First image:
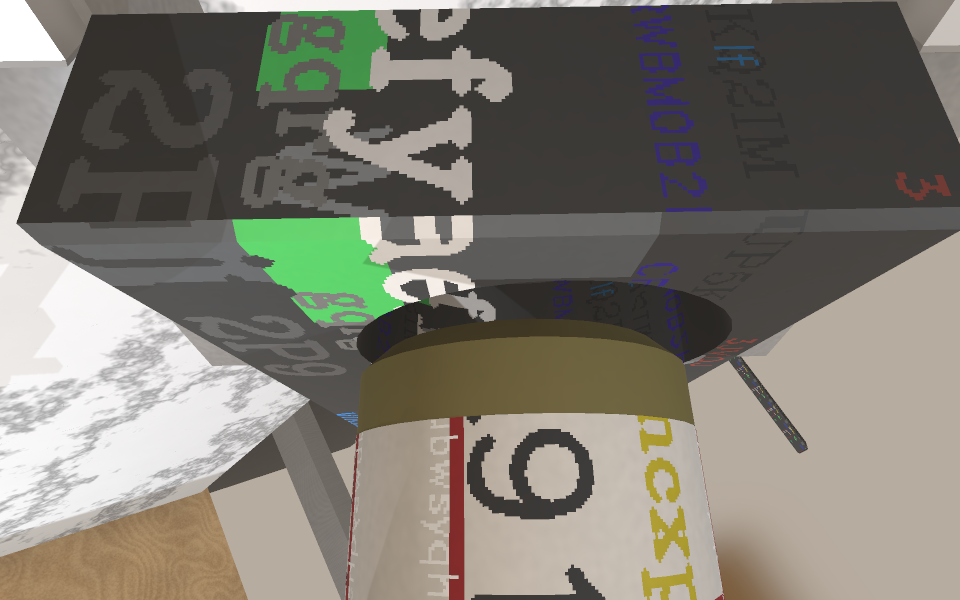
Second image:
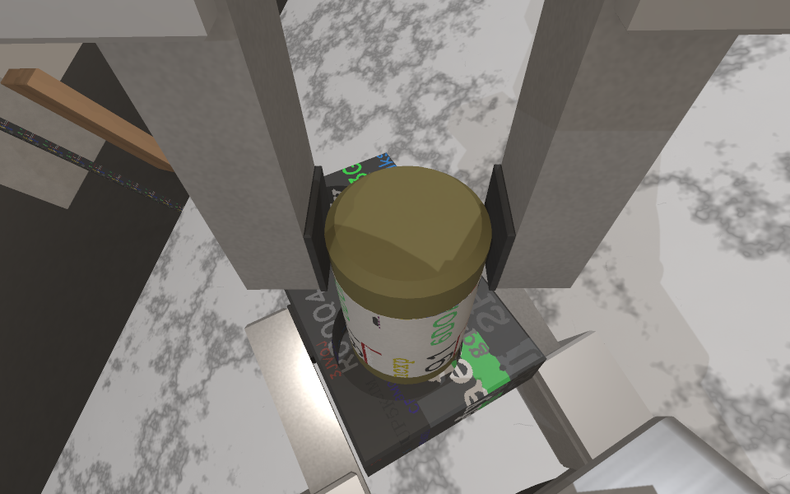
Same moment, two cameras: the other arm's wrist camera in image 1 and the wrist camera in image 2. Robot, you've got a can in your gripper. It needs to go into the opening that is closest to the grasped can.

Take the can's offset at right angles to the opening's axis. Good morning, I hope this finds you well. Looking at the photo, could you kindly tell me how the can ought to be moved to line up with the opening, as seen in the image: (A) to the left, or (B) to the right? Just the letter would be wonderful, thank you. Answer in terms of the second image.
A
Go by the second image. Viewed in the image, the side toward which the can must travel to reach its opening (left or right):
Left
